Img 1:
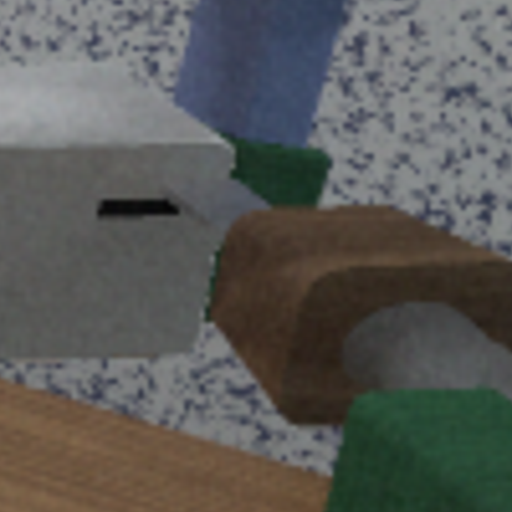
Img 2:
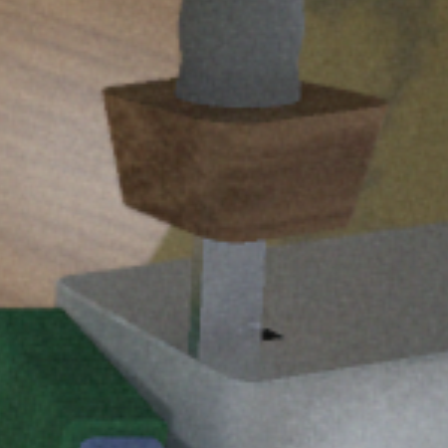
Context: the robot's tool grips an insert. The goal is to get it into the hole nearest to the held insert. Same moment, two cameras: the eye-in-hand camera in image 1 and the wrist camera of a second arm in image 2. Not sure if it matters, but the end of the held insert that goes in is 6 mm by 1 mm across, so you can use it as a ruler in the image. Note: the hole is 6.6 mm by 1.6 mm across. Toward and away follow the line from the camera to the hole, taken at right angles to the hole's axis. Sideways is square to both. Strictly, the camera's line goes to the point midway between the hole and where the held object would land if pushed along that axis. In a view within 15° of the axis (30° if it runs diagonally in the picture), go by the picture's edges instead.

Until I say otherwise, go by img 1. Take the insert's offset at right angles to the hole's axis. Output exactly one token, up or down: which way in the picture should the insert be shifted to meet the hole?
down

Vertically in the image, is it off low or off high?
High

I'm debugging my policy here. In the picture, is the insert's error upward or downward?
Upward

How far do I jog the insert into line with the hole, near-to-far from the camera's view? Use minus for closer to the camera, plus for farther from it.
-2 mm

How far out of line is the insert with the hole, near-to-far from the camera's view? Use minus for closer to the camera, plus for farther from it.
+2 mm
